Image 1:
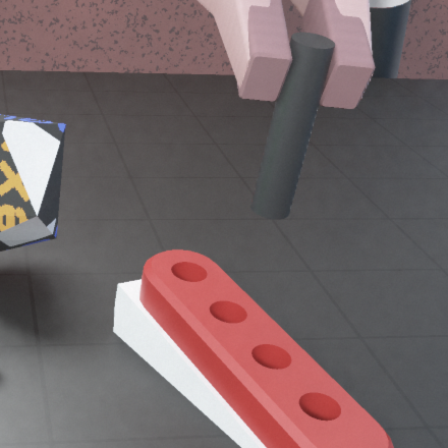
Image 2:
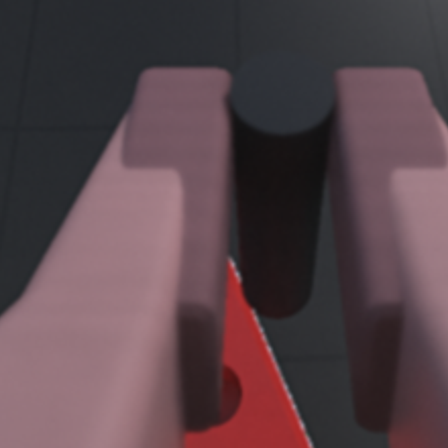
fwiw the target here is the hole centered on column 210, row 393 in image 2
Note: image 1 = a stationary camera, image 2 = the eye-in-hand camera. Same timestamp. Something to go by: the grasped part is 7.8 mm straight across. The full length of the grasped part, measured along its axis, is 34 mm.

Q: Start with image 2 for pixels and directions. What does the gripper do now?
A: Move the grasped part 9.1 mm left. Then guide it straight in.
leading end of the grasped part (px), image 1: (270, 209)
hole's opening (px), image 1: (271, 356)
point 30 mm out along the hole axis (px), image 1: (304, 241)
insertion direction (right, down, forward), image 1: [-0.13, 0.78, 0.61]
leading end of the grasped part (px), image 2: (276, 283)
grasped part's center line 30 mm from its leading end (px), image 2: (281, 120)
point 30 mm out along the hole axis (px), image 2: (196, 312)
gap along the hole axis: 37.0 mm
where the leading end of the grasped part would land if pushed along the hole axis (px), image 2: (273, 390)
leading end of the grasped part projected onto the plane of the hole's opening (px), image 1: (232, 355)
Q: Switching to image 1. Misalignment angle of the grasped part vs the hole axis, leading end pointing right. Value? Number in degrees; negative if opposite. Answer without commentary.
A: 0
